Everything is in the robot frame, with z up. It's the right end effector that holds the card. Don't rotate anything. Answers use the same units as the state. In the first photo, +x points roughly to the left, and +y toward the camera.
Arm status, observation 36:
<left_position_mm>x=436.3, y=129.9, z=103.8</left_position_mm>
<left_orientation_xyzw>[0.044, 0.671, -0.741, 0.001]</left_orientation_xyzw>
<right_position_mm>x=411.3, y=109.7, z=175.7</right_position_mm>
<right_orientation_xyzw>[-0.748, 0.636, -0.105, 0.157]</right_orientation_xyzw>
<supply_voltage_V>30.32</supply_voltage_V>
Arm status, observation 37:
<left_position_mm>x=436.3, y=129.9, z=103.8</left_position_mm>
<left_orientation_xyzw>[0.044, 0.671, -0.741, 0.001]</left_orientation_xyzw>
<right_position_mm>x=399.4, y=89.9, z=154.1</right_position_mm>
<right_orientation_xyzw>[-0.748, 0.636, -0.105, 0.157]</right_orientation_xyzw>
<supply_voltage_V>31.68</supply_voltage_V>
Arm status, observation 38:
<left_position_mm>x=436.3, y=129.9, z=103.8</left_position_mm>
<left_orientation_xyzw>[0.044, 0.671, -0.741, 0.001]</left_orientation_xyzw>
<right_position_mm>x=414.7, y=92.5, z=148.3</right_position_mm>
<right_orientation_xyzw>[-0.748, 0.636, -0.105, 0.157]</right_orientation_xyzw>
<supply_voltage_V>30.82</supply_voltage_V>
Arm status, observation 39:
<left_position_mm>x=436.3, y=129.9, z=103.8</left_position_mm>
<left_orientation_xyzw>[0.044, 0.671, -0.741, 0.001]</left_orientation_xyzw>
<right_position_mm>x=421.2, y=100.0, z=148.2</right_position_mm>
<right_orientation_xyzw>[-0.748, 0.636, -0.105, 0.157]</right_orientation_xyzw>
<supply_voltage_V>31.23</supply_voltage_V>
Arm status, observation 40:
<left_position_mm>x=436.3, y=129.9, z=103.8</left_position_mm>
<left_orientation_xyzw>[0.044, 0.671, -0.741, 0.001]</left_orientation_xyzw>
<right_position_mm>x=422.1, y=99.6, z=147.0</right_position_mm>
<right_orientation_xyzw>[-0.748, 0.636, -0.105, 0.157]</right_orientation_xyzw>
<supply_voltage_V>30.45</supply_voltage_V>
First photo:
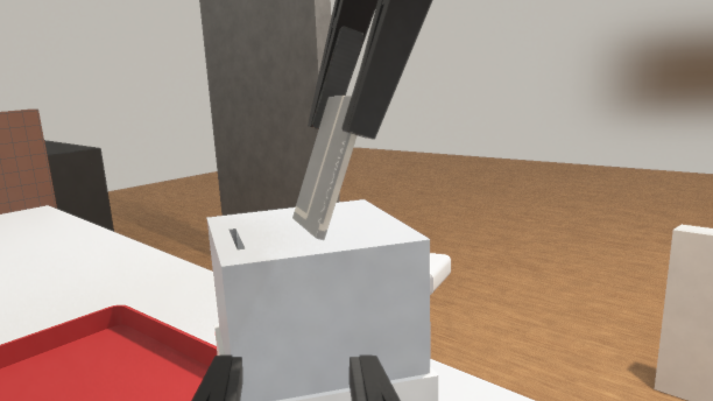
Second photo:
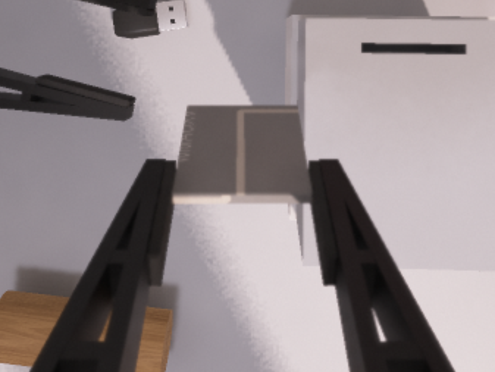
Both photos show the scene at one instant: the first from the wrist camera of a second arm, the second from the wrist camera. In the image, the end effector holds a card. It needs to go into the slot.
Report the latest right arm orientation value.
[-0.748, 0.636, -0.105, 0.157]
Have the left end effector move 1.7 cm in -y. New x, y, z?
x=436.3, y=112.9, z=103.8
